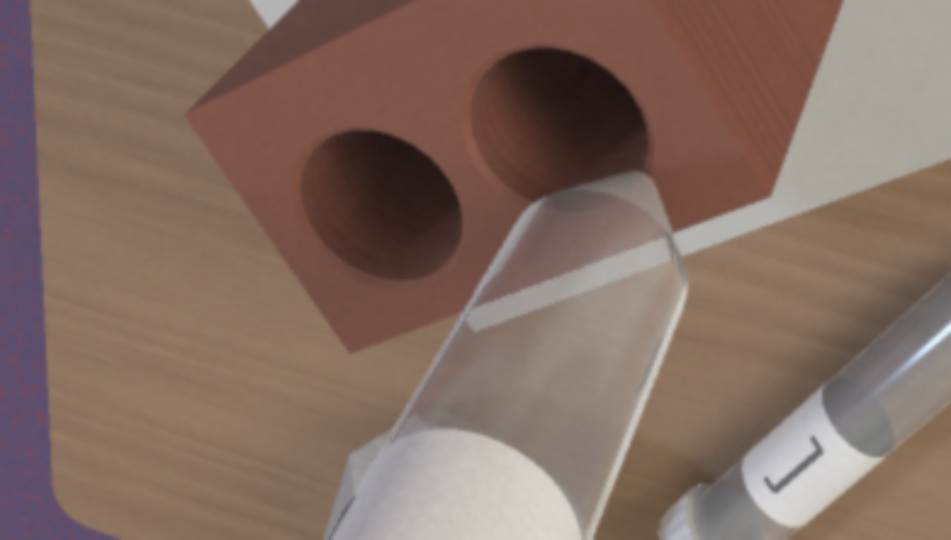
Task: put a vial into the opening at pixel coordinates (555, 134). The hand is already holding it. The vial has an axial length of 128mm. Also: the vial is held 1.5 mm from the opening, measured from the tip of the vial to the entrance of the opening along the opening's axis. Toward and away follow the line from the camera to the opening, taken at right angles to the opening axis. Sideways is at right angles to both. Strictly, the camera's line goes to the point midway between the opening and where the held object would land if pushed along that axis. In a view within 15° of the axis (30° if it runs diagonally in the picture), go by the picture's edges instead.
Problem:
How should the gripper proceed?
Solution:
Swing the vial's back end 3 degrees farther from the camera, pivoting on its tip. Move the vial 12.0 mm left. Then slide it straight in.
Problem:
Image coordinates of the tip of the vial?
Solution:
(635, 190)
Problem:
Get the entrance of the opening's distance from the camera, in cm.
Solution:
21.8 cm
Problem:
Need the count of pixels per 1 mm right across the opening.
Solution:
8.0
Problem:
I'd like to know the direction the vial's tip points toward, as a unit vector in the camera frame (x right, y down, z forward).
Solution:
[0.31, -0.37, 0.87]
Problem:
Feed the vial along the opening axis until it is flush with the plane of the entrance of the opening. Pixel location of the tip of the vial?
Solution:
(639, 183)
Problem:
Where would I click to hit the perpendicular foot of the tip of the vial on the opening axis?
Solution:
(552, 140)
